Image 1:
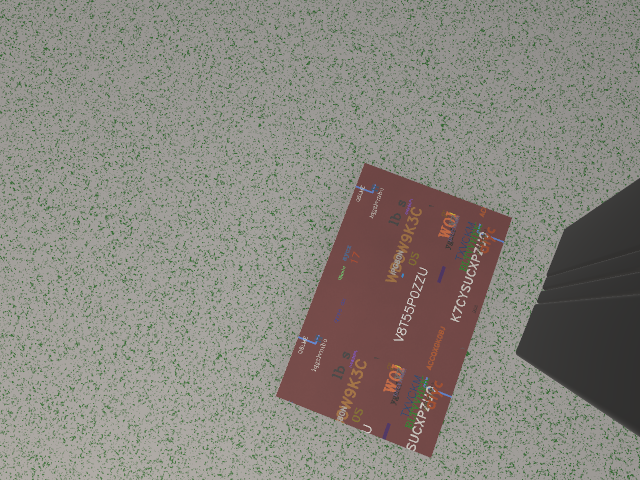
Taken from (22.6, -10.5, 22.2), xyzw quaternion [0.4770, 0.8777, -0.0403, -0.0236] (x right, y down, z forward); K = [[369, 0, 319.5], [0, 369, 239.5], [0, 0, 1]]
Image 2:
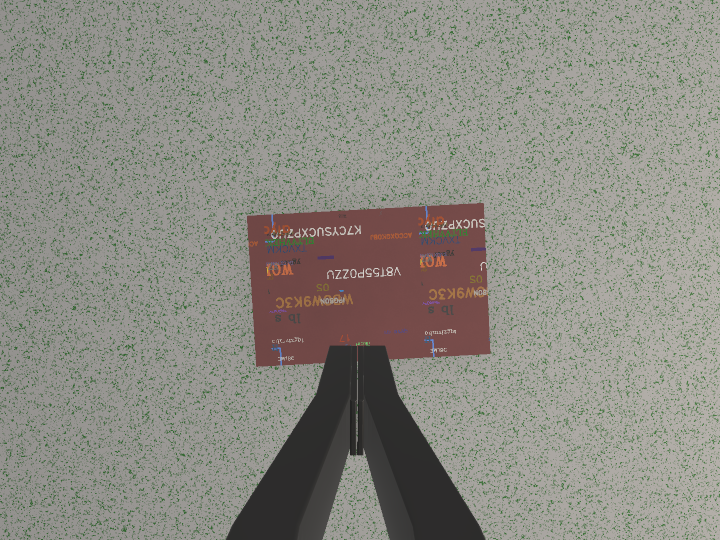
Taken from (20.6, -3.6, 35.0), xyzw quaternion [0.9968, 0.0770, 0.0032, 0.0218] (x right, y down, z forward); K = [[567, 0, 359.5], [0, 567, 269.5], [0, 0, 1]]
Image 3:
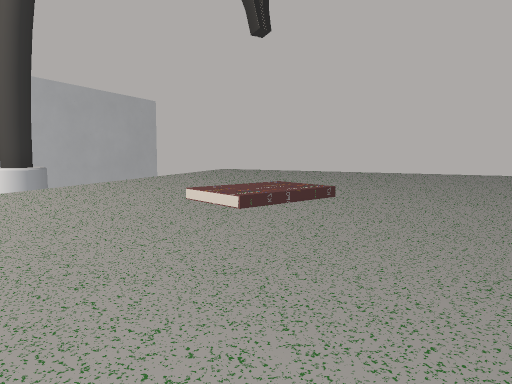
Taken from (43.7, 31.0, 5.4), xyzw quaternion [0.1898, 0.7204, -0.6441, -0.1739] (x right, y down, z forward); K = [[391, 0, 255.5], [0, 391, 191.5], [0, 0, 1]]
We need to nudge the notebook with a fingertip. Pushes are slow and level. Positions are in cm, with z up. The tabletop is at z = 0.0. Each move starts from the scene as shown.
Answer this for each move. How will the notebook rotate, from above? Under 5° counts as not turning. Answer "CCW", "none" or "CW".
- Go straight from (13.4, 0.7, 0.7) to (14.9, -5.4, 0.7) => CCW
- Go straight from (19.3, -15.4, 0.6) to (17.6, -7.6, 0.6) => CW
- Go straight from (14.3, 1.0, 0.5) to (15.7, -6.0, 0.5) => CCW
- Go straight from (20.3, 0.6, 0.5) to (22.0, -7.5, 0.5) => none
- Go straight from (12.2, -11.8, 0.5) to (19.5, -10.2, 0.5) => CCW
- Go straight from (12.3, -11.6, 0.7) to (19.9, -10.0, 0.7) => CCW
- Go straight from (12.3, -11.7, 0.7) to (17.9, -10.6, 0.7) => CCW
